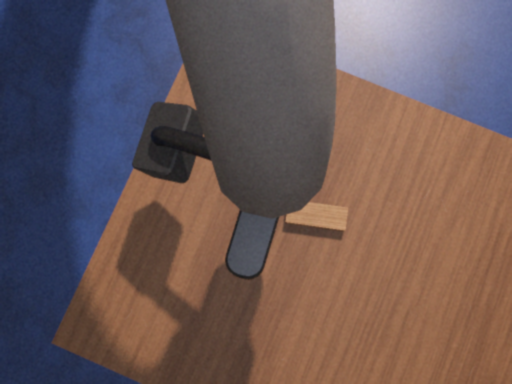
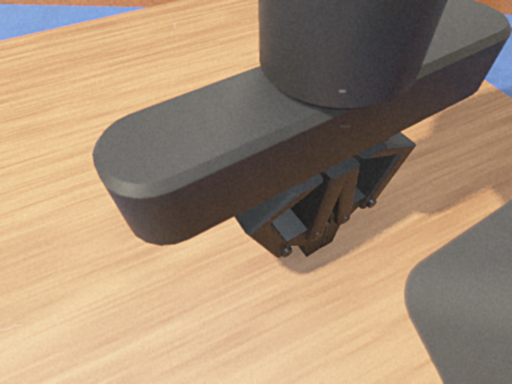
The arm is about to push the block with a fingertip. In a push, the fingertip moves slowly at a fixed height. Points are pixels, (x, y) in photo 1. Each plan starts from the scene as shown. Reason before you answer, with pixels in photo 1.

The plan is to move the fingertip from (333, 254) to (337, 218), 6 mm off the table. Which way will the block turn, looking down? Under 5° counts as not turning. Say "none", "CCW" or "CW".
Center of mass: (316, 215)
Looking along the push, its line passes 19 mm right of the center of mass.
Pushing on the right turns it counterclockwise.
Answer: CCW

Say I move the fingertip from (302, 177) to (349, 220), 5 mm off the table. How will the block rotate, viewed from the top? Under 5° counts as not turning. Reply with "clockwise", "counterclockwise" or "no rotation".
Center of mass: (316, 215)
Looking along the push, its line passes 17 mm left of the center of mass.
Pushing on the left turns it clockwise.
Answer: clockwise

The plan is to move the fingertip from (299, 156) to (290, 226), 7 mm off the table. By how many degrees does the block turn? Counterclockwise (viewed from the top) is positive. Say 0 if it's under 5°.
Center of mass: (316, 215)
Looking along the push, its line passes 21 mm right of the center of mass.
Pushing on the right turns it counterclockwise.
Answer: 57

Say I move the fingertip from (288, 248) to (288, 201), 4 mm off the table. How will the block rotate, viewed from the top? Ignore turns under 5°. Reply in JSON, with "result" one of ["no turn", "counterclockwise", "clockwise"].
Center of mass: (316, 215)
Looking along the push, its line passes 24 mm left of the center of mass.
Pushing on the left turns it clockwise.
Answer: {"result": "clockwise"}

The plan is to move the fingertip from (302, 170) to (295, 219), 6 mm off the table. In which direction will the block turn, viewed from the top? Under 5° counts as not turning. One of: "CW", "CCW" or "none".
Center of mass: (316, 215)
Looking along the push, its line passes 18 mm right of the center of mass.
Pushing on the right turns it counterclockwise.
Answer: CCW
